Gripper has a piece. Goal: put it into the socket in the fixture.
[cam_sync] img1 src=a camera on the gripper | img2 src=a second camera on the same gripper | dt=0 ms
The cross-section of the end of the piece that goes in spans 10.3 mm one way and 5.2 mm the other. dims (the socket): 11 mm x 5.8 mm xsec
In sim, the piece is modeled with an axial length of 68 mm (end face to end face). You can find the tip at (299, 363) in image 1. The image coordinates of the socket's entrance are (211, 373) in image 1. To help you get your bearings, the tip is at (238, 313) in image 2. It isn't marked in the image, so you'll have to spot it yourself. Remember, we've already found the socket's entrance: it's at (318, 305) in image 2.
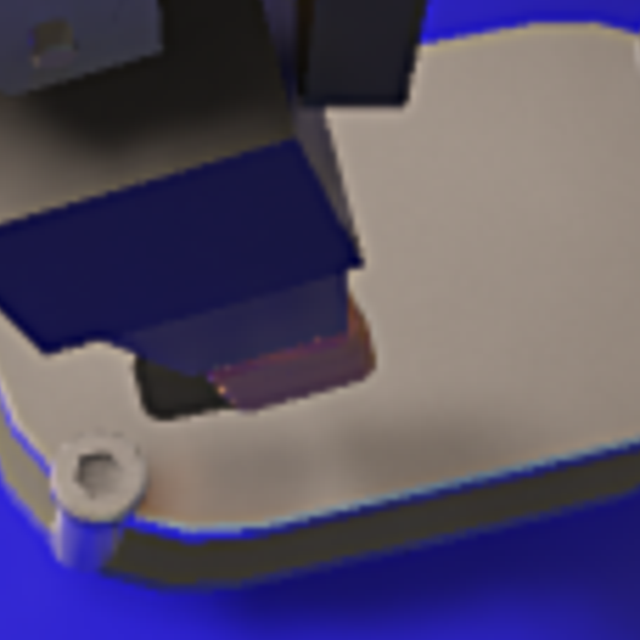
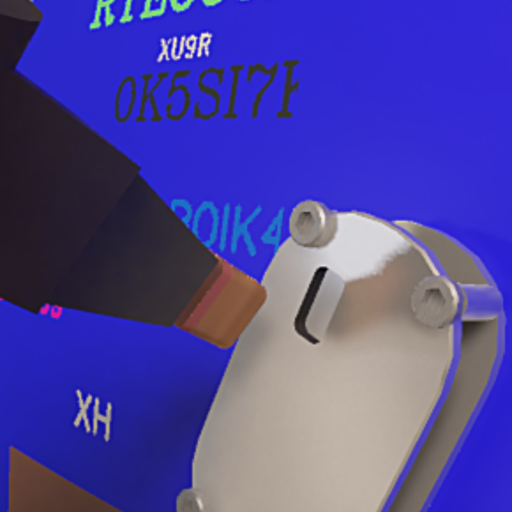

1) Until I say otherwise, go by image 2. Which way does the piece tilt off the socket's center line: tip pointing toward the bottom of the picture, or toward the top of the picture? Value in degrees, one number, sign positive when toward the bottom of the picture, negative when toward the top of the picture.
17
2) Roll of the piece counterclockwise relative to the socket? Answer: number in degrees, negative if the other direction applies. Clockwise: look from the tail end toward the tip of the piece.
-2
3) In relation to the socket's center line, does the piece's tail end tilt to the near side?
yes
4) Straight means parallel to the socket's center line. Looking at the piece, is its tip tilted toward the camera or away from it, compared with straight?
away
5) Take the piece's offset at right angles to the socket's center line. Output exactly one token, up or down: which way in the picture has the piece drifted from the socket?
down
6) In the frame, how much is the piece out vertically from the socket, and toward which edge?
1 mm, toward the bottom edge
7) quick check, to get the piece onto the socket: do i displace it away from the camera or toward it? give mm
toward the camera, 6 mm
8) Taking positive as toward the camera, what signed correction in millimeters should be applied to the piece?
+6 mm
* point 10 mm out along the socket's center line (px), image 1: (227, 321)
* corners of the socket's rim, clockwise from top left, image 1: (127, 350), (274, 321), (295, 395), (146, 425)
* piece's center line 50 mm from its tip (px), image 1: (105, 78)
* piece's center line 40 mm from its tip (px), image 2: (26, 189)
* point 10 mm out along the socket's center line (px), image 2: (271, 304)
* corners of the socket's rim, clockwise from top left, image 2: (318, 262), (347, 280), (317, 348), (290, 328)
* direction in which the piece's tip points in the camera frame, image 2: [0.42, 0.40, 0.81]
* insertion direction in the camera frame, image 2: [0.59, 0.11, 0.80]
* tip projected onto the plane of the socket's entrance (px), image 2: (289, 314)
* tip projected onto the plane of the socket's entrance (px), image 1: (277, 417)
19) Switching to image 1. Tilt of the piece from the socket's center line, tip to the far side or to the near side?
far side
